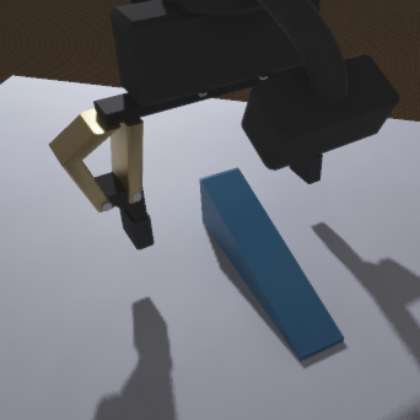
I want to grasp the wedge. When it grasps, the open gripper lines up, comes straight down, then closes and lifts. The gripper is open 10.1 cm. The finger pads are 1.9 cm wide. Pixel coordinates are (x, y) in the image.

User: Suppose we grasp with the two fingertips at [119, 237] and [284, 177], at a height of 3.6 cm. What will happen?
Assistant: The fingers miss it, and close on air.
